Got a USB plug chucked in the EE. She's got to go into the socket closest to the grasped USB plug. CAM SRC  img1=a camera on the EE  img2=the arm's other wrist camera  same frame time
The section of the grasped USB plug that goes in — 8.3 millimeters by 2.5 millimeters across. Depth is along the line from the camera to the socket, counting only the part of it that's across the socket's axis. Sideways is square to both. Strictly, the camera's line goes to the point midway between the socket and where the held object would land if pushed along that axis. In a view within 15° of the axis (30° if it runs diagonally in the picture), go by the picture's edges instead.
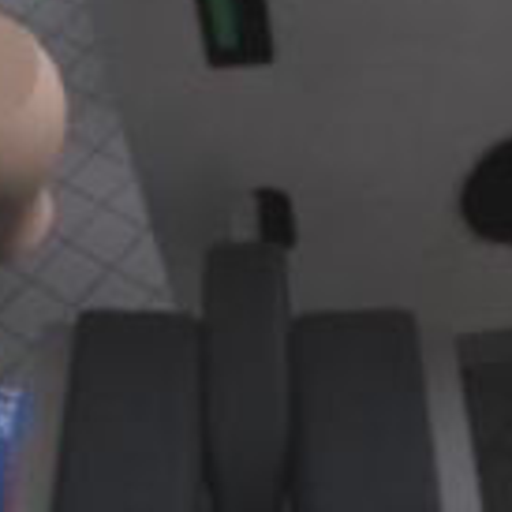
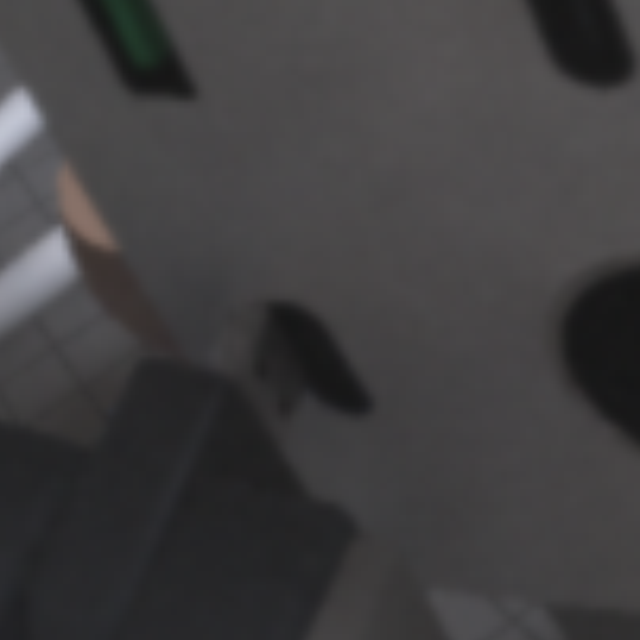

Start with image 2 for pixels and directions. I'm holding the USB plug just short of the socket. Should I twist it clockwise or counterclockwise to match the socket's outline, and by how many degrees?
Counterclockwise, 7 degrees.
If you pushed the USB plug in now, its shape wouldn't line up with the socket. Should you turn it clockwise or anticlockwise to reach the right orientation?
Turn it anticlockwise.
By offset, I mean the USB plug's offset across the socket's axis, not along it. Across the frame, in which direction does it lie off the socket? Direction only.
left
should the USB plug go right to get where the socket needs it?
yes
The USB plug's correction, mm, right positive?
2.7 mm
